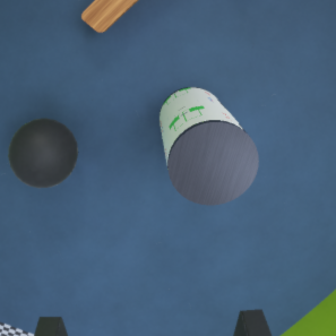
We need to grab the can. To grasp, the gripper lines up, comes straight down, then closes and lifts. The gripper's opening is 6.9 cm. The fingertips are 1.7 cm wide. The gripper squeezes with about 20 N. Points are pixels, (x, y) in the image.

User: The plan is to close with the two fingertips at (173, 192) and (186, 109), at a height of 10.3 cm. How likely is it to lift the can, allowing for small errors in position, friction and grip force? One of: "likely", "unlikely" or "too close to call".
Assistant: too close to call
